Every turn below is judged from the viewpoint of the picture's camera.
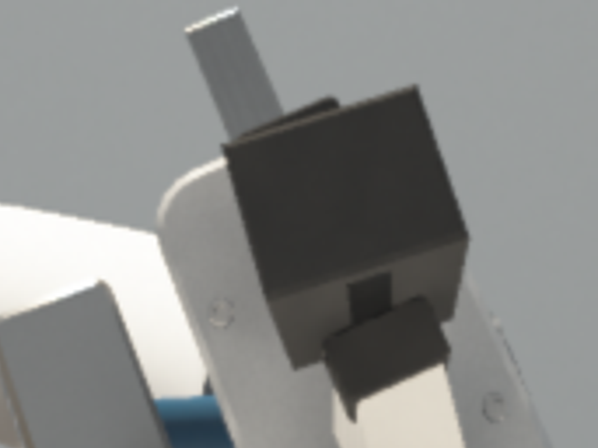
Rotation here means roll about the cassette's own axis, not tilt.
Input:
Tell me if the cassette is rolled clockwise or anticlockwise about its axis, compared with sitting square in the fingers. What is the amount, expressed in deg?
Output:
6 deg clockwise
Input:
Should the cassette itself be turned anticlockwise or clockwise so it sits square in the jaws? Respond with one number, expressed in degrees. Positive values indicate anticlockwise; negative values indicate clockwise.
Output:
+6
